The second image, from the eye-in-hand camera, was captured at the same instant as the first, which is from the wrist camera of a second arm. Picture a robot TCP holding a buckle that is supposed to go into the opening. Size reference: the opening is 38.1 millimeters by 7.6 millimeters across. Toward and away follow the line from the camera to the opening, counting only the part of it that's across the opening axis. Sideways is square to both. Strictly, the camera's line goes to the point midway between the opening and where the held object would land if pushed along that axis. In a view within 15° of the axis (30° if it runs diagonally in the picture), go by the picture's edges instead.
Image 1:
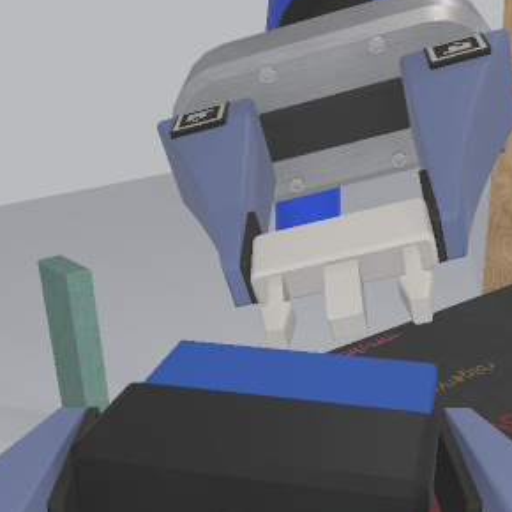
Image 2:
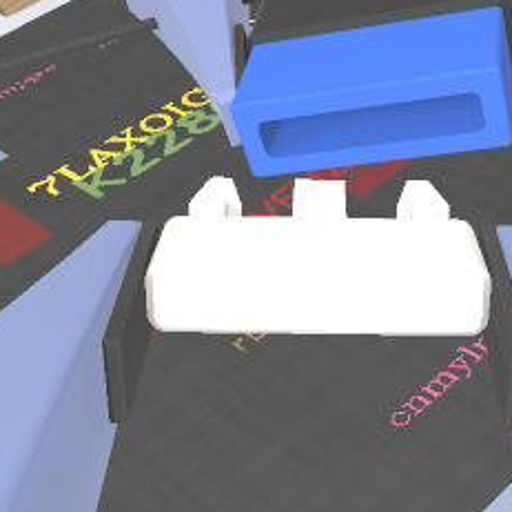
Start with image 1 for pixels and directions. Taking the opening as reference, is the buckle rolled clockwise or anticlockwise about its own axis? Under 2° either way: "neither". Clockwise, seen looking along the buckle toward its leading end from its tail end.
Clockwise
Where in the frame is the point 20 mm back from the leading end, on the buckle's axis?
(343, 271)
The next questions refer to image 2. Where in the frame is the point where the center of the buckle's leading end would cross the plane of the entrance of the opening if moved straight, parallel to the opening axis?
(339, 111)
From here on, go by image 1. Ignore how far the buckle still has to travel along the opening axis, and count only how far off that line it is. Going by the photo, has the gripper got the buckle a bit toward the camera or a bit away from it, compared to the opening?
A bit toward the camera, 5.0 mm.
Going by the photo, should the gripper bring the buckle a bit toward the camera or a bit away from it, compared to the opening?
A bit away from the camera, 5.0 mm.
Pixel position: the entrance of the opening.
(303, 390)
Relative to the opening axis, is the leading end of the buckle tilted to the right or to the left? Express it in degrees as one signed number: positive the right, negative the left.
17
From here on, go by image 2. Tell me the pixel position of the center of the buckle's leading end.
(319, 198)
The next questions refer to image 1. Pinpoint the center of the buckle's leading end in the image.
(348, 326)
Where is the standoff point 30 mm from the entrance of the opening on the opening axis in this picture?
(331, 330)
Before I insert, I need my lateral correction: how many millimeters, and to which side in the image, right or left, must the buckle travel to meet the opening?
2.6 mm, left
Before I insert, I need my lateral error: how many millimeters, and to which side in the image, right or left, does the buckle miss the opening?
2.6 mm, right
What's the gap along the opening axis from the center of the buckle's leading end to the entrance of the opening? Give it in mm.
23.5 mm
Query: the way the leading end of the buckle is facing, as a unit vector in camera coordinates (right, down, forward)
[-0.02, 0.66, -0.75]
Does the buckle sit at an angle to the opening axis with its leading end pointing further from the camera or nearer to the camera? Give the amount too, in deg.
11° further
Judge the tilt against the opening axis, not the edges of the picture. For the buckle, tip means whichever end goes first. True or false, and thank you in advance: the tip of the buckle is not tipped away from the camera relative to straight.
False
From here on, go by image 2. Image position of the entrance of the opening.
(369, 126)
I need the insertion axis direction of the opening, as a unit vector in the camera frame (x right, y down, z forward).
[0.14, -0.63, 0.76]
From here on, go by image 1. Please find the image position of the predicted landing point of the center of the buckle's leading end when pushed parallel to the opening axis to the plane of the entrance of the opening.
(327, 373)
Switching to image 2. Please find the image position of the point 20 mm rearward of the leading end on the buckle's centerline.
(318, 249)
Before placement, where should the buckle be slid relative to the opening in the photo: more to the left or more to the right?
It should be slid more to the right.
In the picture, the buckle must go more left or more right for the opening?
More right
